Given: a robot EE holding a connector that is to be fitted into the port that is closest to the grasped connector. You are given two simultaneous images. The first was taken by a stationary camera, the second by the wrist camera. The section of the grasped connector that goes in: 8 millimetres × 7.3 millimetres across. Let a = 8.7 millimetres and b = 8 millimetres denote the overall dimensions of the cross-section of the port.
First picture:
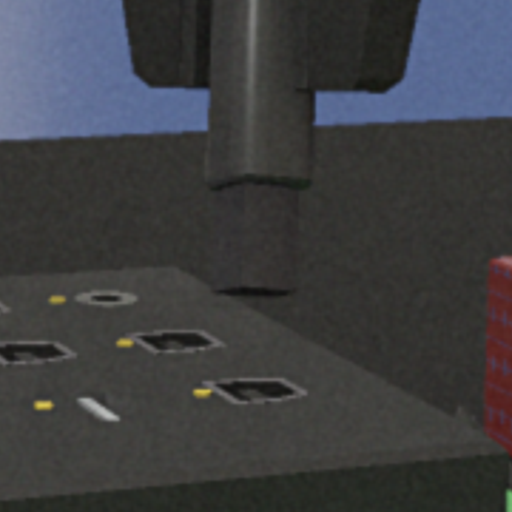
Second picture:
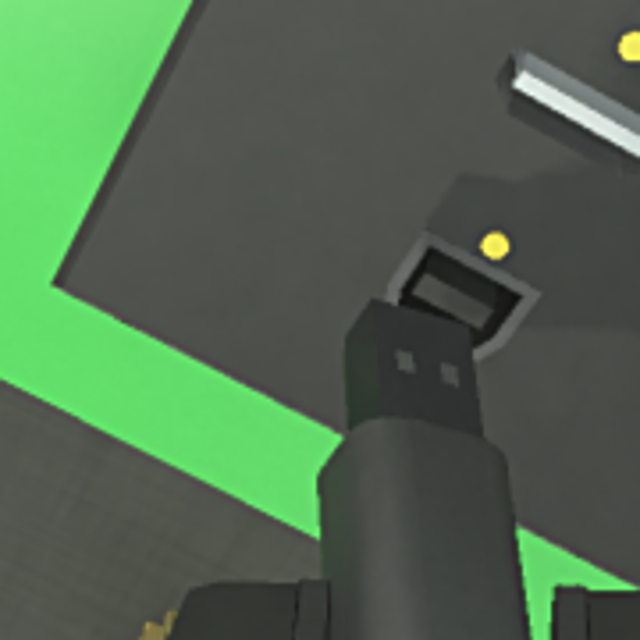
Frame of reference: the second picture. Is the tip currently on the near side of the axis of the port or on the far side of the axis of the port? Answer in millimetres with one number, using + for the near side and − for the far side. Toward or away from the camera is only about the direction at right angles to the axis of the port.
4

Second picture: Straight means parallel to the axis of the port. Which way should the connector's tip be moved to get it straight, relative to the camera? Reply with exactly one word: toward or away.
away

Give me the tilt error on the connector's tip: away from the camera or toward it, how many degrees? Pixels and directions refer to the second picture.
Toward the camera, 13°

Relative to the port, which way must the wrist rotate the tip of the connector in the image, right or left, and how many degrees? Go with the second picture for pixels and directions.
Right, 13 degrees
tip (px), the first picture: (256, 293)
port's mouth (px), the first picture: (257, 390)
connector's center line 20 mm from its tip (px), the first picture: (261, 118)
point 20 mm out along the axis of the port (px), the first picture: (261, 218)
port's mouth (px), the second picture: (451, 306)
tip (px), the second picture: (397, 341)
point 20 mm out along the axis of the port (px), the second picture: (426, 452)
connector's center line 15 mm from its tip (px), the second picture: (414, 501)
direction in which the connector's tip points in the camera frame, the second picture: [-0.03, -0.80, 0.61]
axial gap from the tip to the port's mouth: 12 mm
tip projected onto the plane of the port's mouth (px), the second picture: (415, 256)
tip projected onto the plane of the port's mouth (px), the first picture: (253, 401)
